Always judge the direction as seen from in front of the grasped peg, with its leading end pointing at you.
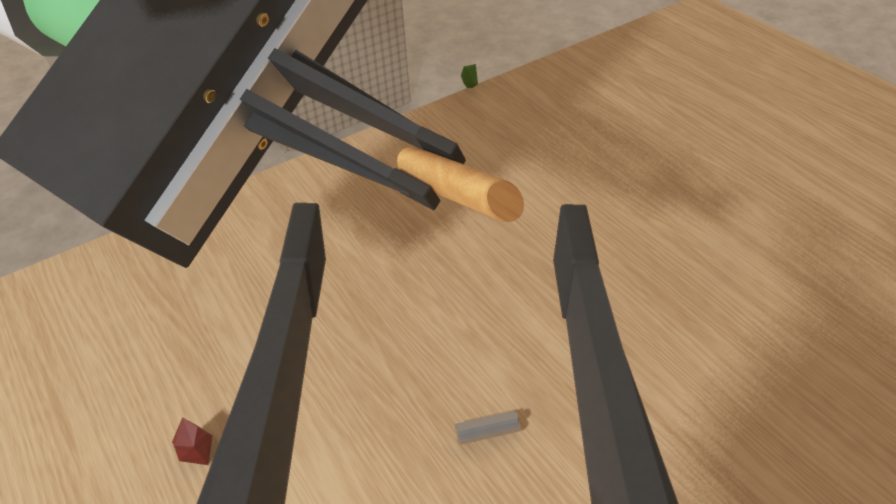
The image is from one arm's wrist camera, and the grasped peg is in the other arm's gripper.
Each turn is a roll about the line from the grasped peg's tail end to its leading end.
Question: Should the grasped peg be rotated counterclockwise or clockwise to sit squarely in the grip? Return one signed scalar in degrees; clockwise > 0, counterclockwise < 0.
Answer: 8
